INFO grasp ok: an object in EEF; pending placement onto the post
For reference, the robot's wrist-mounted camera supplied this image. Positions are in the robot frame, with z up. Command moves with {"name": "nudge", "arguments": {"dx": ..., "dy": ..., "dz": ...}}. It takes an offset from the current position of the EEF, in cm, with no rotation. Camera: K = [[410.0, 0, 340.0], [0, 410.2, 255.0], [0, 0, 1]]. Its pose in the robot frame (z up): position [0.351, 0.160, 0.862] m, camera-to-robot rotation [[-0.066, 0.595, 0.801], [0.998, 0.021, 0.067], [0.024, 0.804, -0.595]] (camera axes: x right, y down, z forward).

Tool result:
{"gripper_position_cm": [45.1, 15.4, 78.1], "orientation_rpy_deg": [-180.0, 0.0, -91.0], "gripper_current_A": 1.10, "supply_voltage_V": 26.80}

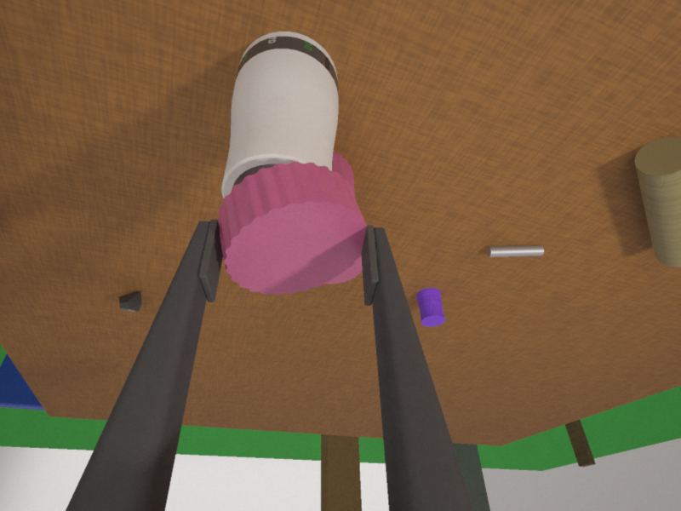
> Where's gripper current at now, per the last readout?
1.10 A
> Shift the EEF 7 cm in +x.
{"name": "nudge", "arguments": {"dx": 7.0, "dy": 0.0, "dz": 0.0}}
